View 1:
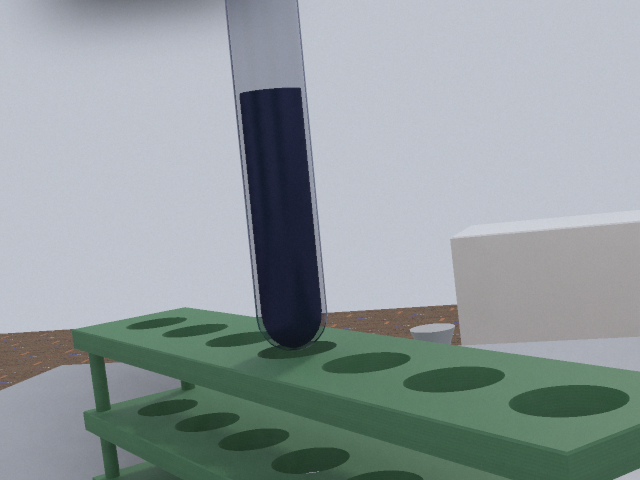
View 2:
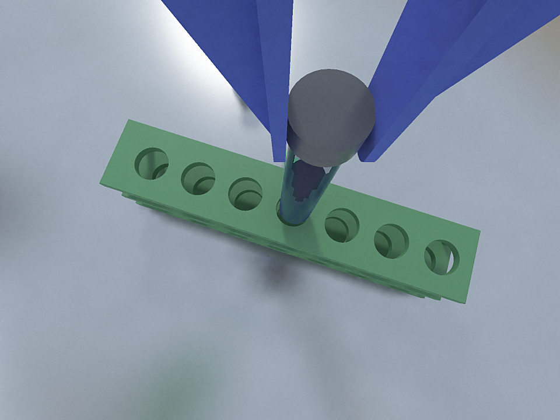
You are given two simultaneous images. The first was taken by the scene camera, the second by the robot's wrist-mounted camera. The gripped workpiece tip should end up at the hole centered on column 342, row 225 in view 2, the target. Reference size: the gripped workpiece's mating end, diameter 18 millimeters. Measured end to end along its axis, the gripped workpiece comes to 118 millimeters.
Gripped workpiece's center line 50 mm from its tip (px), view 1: (276, 151)
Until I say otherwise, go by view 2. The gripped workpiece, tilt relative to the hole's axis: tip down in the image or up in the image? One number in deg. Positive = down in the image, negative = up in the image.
1
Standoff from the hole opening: 0.0002 m
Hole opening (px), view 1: (366, 362)
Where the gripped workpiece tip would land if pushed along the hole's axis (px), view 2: (294, 211)
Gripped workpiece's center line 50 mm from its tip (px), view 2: (302, 187)
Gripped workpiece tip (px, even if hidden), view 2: (294, 211)
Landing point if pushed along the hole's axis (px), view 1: (295, 350)
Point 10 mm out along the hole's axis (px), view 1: (360, 319)
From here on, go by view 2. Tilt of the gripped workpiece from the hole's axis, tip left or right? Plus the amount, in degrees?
Left, 1 deg
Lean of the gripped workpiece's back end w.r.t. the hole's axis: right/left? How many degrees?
Right, 1 deg
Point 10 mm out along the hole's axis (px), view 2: (345, 222)
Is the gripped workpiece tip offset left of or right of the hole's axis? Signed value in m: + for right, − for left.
-0.0277
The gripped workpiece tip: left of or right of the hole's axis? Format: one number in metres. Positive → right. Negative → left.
-0.0277
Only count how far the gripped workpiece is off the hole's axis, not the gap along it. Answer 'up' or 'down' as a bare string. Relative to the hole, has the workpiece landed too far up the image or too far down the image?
up
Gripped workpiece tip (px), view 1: (295, 349)
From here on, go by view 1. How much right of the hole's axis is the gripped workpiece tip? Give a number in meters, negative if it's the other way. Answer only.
-0.0164
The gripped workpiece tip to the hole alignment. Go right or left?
Right
